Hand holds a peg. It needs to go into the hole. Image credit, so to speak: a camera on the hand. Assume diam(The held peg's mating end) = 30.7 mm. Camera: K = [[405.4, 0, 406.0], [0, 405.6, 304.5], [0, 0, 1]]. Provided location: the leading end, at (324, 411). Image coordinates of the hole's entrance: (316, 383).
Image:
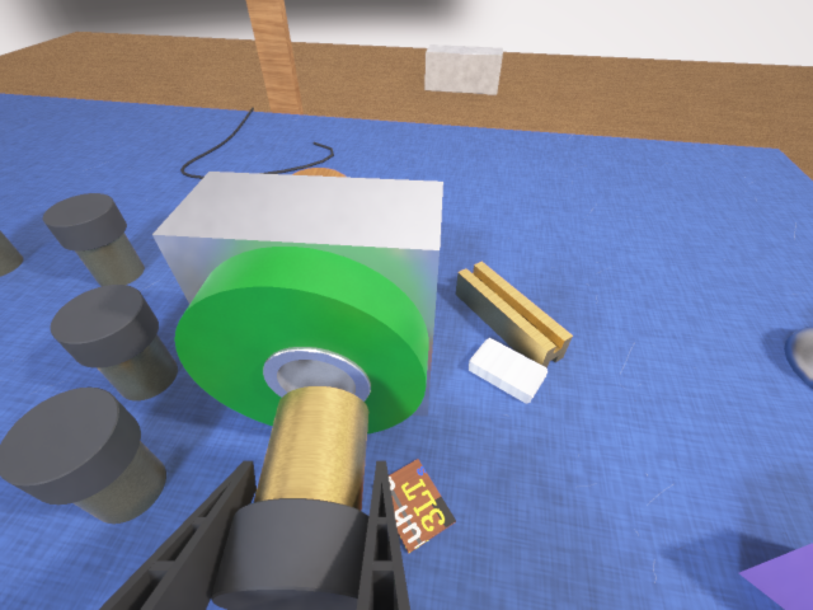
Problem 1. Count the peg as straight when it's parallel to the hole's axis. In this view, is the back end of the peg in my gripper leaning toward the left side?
No

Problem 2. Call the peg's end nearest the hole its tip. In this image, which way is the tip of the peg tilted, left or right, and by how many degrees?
Left, 5 degrees

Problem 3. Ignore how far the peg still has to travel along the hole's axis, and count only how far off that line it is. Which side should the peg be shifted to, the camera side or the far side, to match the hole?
The far side, 12.9 mm.

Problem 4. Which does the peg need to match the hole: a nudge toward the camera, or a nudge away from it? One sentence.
It needs a nudge away from the camera.

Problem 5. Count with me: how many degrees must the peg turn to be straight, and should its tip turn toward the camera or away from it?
2 degrees, toward the camera.

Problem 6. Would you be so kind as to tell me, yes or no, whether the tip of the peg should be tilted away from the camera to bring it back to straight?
No

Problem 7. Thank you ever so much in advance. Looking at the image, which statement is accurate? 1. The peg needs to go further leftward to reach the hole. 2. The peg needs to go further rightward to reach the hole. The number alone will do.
1

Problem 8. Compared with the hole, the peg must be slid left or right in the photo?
Left
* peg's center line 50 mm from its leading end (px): (295, 585)
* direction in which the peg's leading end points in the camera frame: [0.00, -0.71, 0.71]
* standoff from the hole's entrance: 17.7 mm
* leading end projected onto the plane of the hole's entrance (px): (334, 369)
